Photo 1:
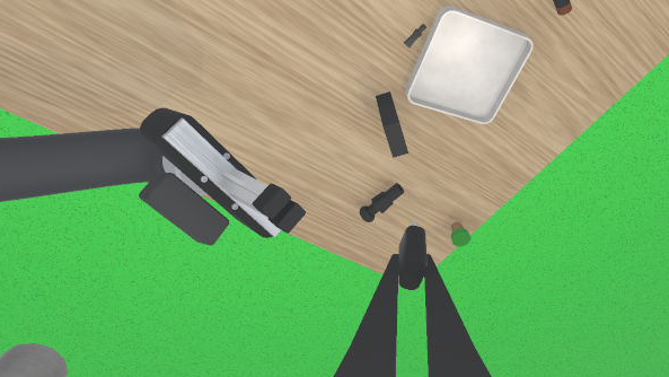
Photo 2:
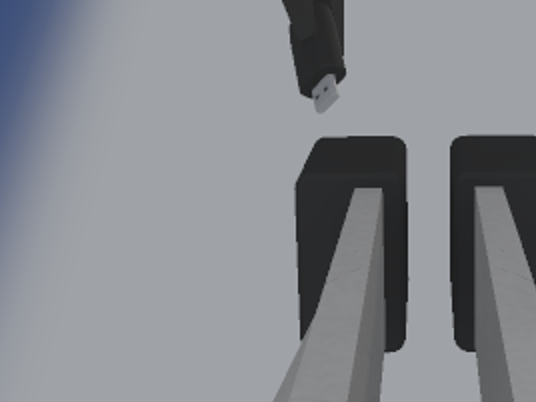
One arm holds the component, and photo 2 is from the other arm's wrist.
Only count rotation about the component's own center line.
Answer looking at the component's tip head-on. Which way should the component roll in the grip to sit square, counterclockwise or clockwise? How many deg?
Clockwise, 19 degrees
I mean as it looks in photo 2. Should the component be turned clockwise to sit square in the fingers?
Yes
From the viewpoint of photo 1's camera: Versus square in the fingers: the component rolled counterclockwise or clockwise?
Clockwise
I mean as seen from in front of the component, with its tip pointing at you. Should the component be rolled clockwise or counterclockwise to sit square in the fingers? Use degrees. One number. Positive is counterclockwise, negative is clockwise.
-19
